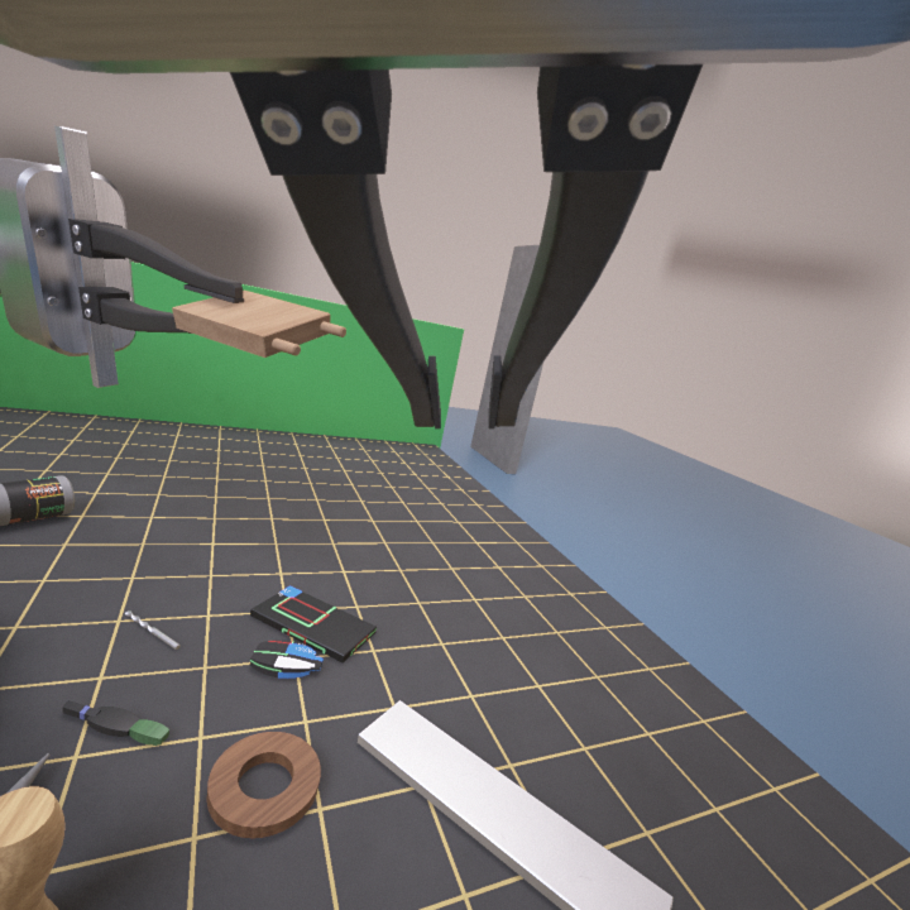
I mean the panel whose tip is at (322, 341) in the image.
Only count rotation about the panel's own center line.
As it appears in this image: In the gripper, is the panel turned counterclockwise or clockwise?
counterclockwise
